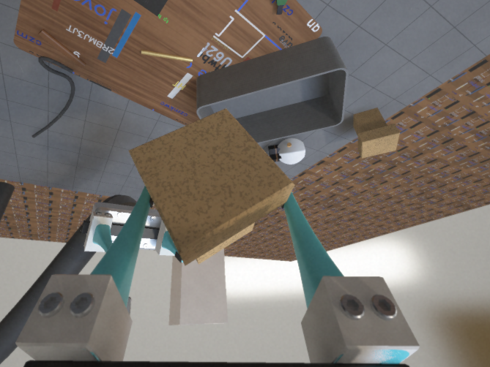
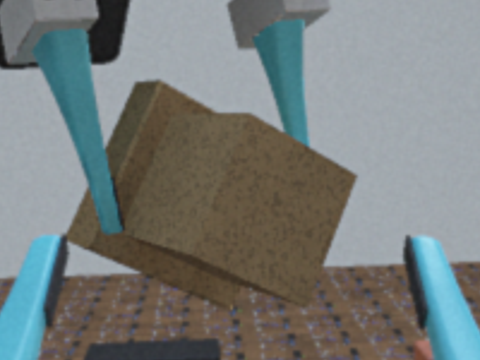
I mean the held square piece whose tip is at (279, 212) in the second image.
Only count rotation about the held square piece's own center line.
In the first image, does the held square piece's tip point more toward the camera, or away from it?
Away
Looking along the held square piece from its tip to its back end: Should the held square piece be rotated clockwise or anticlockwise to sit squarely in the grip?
Anticlockwise
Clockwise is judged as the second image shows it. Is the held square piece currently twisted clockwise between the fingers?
Yes
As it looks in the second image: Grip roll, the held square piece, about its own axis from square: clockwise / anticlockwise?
Clockwise
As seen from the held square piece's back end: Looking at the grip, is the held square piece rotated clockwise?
No
